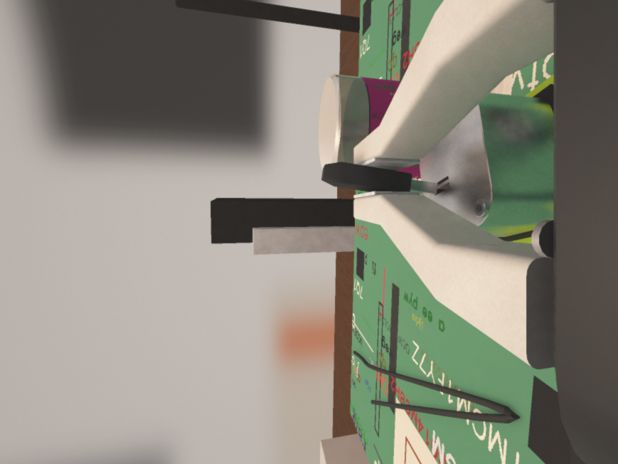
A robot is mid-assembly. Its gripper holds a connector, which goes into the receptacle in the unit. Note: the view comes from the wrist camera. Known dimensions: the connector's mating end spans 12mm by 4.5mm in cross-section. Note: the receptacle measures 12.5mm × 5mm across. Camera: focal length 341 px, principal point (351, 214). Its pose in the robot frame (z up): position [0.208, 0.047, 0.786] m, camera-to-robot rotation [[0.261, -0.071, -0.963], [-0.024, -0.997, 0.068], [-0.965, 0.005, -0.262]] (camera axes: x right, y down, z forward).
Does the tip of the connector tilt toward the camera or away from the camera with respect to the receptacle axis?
Toward
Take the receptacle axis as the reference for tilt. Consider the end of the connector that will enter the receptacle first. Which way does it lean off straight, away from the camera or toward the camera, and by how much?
Toward the camera, 6°
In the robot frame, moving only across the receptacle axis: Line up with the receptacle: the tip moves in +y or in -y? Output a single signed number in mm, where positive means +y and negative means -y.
1.3
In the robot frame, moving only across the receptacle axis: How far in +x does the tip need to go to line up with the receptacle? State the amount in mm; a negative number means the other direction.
2.5
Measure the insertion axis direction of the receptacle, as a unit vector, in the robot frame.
[0.00, 0.00, -1.00]
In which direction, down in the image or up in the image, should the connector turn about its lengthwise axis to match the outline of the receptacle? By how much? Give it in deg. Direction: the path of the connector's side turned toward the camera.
Up, 13 deg
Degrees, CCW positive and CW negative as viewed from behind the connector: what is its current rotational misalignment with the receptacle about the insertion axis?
-13°
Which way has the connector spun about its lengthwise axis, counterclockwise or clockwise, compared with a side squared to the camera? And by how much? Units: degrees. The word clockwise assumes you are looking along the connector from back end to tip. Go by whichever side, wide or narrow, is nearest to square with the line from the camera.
Counterclockwise, 8 deg
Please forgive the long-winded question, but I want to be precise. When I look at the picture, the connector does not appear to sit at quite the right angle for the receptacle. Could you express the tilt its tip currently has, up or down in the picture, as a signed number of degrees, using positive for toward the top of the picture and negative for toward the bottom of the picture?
-8°
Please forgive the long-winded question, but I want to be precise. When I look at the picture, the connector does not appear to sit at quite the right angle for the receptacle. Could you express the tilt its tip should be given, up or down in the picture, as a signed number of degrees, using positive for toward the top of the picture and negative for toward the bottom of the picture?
+8°
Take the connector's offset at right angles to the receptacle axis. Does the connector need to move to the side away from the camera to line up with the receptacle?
No
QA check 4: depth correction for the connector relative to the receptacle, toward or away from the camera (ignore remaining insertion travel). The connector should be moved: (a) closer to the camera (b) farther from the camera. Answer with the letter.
a
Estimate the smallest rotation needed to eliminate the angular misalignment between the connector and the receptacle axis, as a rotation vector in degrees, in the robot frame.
[9, 5, 0]
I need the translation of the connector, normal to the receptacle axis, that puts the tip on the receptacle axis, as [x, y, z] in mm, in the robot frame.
[2.5, 1.3, 0.0]
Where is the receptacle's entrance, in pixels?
(441, 186)
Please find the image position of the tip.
(431, 189)
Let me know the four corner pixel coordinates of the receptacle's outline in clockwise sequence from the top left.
(433, 185), (448, 175), (449, 187), (434, 195)
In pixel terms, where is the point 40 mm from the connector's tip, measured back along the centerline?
(339, 175)
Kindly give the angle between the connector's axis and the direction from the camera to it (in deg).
68 deg
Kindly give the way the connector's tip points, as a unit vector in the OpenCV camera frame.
[0.98, 0.14, 0.16]
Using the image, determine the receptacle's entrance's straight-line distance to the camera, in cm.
14.9 cm
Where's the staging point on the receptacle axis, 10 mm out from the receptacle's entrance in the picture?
(419, 185)
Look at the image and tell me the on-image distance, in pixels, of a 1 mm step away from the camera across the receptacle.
1.2
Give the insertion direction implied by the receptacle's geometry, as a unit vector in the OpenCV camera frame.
[0.97, -0.01, 0.26]
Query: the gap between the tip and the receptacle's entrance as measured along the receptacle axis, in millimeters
3.2 mm
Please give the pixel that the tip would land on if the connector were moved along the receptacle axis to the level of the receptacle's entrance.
(438, 190)
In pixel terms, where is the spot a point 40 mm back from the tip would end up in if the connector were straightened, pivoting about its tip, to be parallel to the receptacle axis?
(340, 188)
